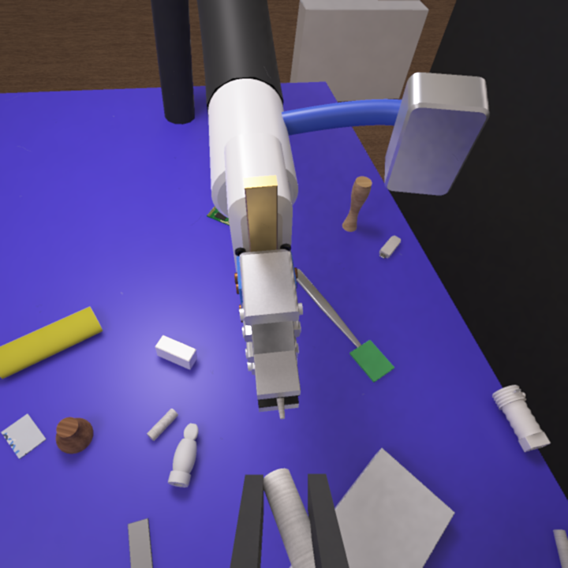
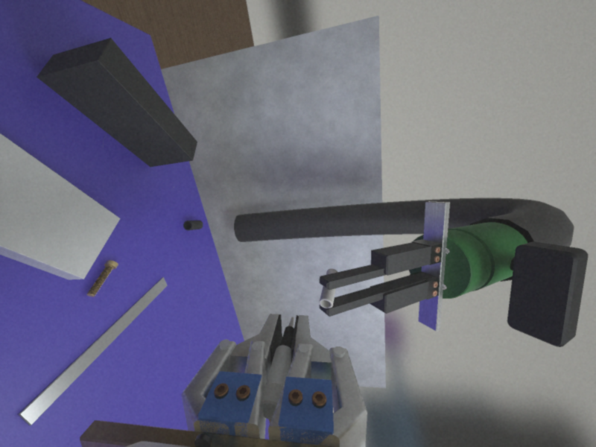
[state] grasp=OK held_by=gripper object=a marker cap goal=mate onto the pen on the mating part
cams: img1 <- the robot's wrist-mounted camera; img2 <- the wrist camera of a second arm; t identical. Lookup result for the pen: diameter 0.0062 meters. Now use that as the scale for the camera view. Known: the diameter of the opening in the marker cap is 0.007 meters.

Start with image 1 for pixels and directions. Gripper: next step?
Tilt the marker cap's back end 16° to the left and 9° further from the camera, pivoting on its leading end. Move the marker cap 5 mm to the right and 19 mm further from the camera. Then guide it straight on.

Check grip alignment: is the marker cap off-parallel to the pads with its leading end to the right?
no
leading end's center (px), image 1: [274, 476]
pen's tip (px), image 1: [282, 418]
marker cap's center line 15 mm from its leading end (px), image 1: [294, 524]
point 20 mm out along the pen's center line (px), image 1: [289, 474]
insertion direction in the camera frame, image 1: [-0.12, -0.81, 0.58]
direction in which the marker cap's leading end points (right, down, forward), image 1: [-0.38, -0.65, 0.65]
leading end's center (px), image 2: [325, 303]
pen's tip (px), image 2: [292, 318]
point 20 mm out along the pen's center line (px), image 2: [297, 298]
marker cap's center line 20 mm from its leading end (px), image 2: [330, 282]
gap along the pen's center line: 24 mm
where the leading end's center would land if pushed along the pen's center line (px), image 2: [324, 328]
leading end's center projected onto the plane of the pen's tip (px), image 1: [267, 402]
